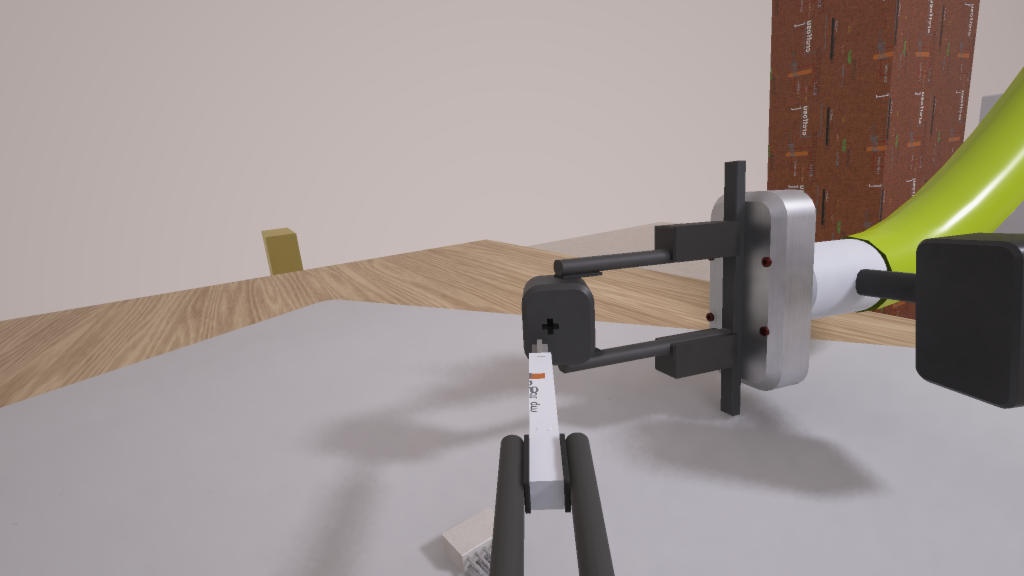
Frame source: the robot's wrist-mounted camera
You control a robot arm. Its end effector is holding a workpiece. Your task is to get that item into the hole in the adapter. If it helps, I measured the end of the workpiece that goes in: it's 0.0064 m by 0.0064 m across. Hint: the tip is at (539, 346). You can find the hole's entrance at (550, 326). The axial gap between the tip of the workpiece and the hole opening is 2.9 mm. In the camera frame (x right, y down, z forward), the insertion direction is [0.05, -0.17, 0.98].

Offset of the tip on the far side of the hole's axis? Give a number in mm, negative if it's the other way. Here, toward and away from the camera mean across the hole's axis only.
7.3

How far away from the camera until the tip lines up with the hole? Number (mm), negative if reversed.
-7.3

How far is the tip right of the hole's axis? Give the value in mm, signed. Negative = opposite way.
-4.9

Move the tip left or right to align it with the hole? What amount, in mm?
Right, 4.9 mm

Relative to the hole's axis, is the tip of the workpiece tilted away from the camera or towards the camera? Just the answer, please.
Towards

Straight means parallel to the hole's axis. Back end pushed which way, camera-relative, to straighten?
Toward the camera.

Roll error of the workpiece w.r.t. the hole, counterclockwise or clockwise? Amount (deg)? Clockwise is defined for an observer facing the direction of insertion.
0°
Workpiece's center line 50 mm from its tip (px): (543, 413)
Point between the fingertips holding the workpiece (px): (544, 448)
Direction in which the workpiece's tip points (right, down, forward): [0.03, -0.31, 0.95]
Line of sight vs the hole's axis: 14°
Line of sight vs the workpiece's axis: 25°
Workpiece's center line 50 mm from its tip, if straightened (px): (540, 392)
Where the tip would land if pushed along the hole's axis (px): (539, 344)
